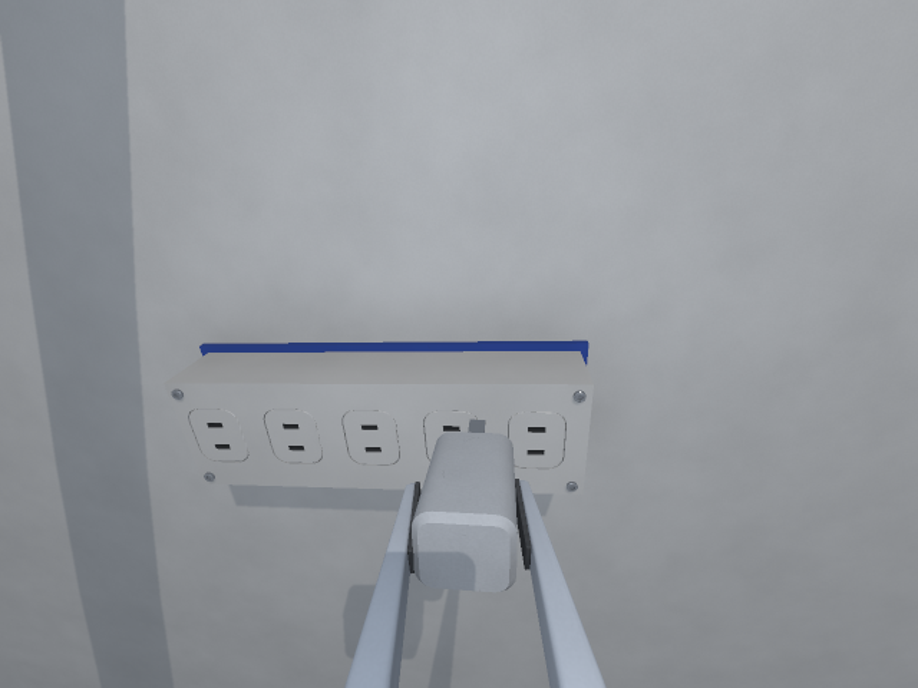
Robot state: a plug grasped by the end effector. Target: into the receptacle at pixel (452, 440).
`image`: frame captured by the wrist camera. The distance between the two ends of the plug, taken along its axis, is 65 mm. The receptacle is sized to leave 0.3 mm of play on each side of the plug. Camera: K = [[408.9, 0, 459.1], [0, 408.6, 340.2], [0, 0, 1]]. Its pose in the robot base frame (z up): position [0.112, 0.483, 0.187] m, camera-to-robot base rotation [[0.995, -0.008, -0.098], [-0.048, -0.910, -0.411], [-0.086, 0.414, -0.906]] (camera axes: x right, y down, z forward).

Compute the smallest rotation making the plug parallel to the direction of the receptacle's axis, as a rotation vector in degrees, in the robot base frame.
[8, 0, 0]
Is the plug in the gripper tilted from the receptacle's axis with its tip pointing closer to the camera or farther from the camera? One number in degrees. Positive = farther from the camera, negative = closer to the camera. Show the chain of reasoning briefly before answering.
If it were straight, the plug would be seen about 38° from end-on
It's seen about 29° from end-on
Its tail end leans 38 - 29 = 9° closer to the camera, so its tip points farther from the camera
=> 9
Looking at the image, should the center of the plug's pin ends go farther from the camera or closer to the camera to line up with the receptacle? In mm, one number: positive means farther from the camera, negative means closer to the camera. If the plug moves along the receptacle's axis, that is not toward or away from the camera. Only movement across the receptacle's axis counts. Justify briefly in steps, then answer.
Tip at (477, 434), receptacle at (452, 440)
Gap along the axis ≈ 14.0 mm
Pushed straight in, it lands at (479, 415)
Its miss has a component of 28.1 px closer to the camera
Scale that way ≈ 1.81 px/mm
Offset = 28.1 / 1.81 = 15.5 mm
=> 15.5
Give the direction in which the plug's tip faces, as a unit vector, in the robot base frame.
[0.01, -0.14, -0.99]
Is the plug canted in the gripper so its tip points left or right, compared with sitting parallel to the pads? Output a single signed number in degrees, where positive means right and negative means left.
6
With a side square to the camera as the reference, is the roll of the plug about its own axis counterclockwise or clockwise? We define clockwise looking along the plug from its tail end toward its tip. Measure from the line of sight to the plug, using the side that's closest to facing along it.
counterclockwise
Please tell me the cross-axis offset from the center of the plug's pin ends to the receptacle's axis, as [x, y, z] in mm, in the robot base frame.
[-12.8, -13.9, 0.0]
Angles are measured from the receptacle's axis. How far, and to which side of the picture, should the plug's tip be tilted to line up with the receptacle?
2° to the left
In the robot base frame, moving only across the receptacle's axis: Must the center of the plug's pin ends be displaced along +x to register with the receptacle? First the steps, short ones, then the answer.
Move right ≈ -10.7 mm, along [0.99, -0.14, 0.00]
Move farther from the camera ≈ 15.5 mm, along [-0.14, -0.99, 0.00]
x: -10.7 × 0.99 + 15.5 × -0.14 = -12.8 mm
=> no
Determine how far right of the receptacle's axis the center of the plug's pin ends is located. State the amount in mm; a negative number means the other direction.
10.7
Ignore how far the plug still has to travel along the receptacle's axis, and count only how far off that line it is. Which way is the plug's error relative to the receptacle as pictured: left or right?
Right
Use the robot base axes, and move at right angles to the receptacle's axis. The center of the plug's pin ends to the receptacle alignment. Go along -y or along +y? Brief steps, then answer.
Move right ≈ -10.7 mm, along [0.99, -0.14, 0.00]
Move farther from the camera ≈ 15.5 mm, along [-0.14, -0.99, 0.00]
y: -10.7 × -0.14 + 15.5 × -0.99 = -13.8 mm
=> -y
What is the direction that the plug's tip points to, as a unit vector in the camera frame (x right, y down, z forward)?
[0.10, -0.28, 0.96]
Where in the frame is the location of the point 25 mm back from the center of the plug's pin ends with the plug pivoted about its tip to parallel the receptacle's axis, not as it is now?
(474, 478)
